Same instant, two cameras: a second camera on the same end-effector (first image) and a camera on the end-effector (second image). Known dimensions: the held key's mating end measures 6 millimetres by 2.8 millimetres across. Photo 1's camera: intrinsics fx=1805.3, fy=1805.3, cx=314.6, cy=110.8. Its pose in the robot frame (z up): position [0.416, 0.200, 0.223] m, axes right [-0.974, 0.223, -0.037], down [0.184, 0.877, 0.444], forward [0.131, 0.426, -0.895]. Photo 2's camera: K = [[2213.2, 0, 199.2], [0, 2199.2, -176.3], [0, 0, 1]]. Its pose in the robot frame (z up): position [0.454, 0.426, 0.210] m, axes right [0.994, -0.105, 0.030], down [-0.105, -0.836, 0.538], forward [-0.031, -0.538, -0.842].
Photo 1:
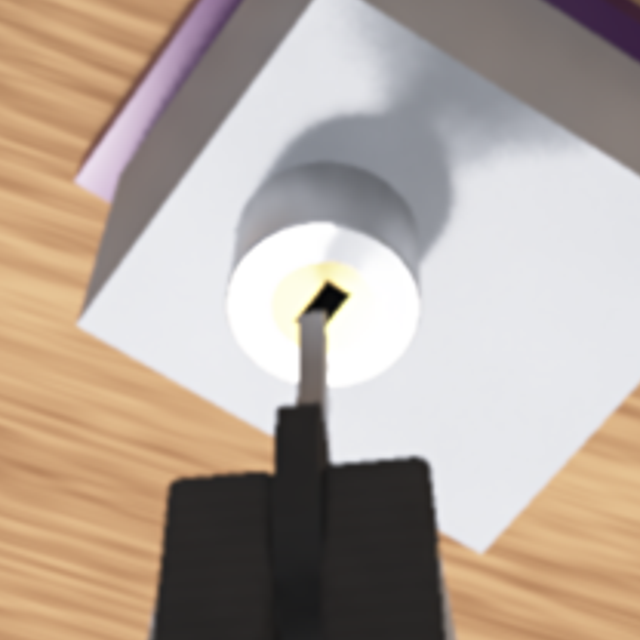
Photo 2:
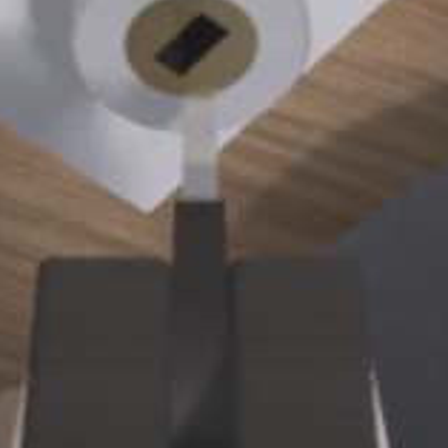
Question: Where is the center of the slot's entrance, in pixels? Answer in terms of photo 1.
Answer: (322, 307)
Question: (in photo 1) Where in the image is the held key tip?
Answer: (314, 319)
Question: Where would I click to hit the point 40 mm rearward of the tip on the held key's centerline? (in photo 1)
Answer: (313, 589)
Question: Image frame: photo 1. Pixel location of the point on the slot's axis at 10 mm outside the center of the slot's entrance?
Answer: (319, 359)
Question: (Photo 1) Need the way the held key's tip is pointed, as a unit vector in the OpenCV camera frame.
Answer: [0.00, -0.49, 0.87]
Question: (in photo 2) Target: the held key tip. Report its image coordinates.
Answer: (199, 95)
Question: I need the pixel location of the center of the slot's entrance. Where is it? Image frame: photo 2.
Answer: (191, 44)
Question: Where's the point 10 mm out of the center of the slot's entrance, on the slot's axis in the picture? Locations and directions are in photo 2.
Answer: (194, 117)
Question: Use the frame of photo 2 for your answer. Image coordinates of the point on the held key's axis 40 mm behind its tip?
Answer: (199, 426)
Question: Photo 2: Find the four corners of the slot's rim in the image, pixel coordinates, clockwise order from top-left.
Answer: (151, 57), (201, 11), (231, 31), (181, 77)
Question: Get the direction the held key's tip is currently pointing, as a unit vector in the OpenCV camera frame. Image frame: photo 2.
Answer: [0.00, -0.49, 0.87]
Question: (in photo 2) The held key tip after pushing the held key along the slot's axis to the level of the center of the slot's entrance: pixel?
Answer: (198, 59)
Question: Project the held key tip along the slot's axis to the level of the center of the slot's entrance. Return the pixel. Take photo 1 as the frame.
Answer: (315, 294)
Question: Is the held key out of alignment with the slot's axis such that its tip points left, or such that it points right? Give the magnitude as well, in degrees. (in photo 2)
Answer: right, 2°
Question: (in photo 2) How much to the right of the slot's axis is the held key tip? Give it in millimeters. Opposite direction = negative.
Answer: 0.5
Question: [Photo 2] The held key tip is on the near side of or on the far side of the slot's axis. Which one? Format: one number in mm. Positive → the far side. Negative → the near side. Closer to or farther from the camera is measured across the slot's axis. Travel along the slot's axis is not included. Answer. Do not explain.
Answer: 1.8
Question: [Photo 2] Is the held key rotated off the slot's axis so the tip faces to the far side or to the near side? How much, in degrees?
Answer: far side, 3°
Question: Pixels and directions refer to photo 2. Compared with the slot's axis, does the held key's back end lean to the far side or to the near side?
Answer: near side
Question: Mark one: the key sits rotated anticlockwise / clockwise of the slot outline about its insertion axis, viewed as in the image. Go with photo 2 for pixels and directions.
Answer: anticlockwise
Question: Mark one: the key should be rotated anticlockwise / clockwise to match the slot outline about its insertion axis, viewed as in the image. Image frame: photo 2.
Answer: clockwise
